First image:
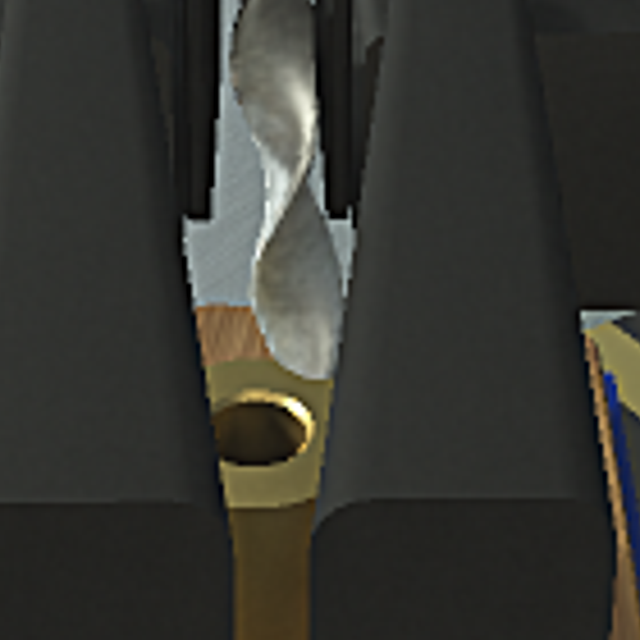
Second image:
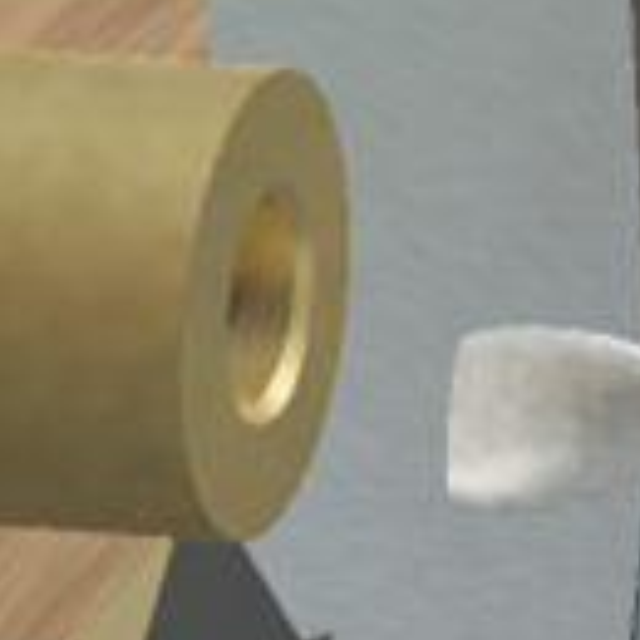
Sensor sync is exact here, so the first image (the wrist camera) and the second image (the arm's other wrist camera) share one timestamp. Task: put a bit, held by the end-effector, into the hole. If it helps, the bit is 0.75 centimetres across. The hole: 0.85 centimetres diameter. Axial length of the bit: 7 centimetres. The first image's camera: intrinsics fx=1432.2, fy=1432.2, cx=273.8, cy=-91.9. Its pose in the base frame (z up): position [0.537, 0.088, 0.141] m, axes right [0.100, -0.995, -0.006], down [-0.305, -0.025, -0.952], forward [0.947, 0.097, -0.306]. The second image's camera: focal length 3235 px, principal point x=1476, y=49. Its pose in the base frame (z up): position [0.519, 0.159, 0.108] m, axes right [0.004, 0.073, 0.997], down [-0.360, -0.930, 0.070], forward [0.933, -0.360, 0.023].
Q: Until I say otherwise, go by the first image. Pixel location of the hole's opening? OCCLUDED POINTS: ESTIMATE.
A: x=255, y=427
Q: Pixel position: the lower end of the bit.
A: x=302, y=360
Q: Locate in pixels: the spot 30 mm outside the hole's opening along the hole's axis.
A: x=251, y=95
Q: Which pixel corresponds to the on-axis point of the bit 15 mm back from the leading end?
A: x=287, y=184
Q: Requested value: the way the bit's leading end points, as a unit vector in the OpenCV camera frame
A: [0.08, 0.97, 0.21]
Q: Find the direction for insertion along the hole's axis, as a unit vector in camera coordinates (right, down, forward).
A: [0.01, 0.95, 0.31]
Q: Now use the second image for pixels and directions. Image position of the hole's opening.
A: x=271, y=303
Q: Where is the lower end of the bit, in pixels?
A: x=459, y=422
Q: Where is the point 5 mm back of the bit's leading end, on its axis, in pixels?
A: x=586, y=416
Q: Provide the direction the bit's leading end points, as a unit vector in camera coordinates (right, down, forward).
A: [-1.00, 0.04, -0.07]
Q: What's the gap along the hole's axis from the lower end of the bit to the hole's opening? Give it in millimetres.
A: 8 mm
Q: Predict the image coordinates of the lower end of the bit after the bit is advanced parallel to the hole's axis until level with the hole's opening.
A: x=265, y=409
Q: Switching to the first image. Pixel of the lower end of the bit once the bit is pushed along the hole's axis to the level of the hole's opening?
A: x=302, y=441
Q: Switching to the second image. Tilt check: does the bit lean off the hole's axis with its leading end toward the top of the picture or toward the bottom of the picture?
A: down
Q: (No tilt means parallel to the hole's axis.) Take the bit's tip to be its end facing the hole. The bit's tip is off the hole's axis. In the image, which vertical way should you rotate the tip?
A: Up
